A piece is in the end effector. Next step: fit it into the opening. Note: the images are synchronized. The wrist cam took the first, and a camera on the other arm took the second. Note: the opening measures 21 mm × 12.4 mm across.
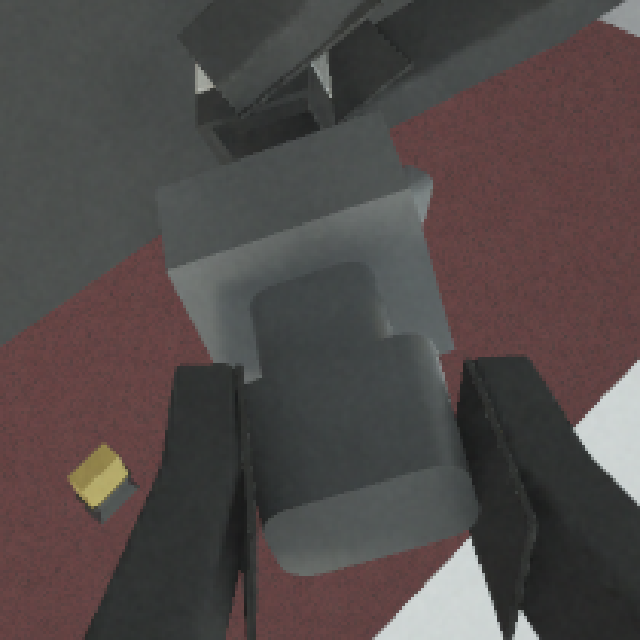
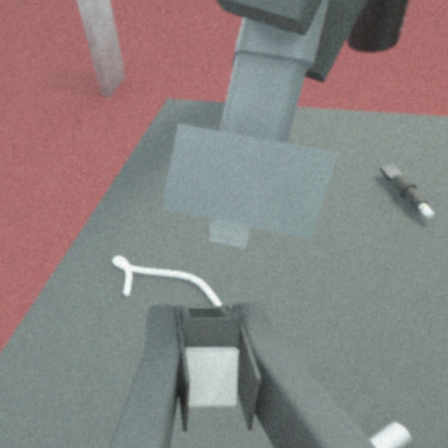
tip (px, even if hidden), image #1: (291, 204)
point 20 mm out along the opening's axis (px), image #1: (273, 206)
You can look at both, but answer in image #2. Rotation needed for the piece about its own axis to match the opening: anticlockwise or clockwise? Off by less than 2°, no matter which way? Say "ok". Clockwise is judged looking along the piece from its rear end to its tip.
anticlockwise
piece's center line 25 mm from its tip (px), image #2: (245, 160)
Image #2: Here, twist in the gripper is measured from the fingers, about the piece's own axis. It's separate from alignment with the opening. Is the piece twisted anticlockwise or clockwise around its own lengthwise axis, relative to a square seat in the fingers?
anticlockwise
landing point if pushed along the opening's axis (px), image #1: (282, 110)
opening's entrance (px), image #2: (207, 311)
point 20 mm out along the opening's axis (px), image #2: (208, 253)
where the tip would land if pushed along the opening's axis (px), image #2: (224, 314)
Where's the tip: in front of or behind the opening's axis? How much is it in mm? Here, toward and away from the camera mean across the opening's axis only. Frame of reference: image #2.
5 mm in front
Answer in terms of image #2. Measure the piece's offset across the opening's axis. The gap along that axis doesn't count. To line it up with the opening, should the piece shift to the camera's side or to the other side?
the other side
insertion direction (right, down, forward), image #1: [-0.03, -0.86, 0.51]
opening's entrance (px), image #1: (267, 133)
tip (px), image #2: (226, 238)
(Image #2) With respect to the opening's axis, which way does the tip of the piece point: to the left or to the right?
left
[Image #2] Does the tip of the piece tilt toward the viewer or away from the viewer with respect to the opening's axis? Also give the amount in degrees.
8.4° away
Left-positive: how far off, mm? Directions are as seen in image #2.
-6 mm
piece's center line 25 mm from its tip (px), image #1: (312, 289)
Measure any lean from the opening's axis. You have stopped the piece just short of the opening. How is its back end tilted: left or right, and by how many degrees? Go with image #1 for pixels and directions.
Right, 5.8°
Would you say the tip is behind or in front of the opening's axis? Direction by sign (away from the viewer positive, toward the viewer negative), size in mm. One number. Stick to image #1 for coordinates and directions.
-7
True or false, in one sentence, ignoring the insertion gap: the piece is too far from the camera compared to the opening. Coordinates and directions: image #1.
False, it is not too far from the camera.
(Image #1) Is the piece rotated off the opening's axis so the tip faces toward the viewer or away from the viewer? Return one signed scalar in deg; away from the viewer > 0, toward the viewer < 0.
13.4
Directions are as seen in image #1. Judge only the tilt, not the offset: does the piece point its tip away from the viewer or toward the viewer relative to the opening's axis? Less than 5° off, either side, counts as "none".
away
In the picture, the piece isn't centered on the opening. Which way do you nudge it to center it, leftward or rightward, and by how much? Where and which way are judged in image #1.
Leftward, 4 mm
